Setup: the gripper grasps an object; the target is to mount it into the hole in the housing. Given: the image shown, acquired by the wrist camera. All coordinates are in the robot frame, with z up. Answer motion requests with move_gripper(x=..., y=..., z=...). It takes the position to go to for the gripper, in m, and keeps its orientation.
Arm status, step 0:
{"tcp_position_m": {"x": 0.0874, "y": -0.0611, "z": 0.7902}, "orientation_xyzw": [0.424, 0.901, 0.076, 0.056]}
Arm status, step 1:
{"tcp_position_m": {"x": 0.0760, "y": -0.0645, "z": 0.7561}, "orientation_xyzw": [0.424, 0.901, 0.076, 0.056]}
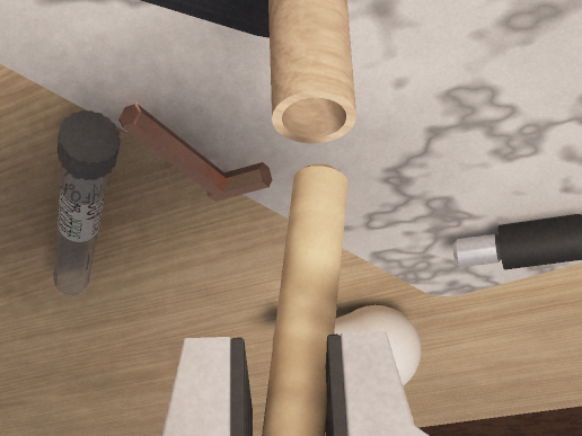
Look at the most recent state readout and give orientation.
[0.424, 0.901, 0.076, 0.056]
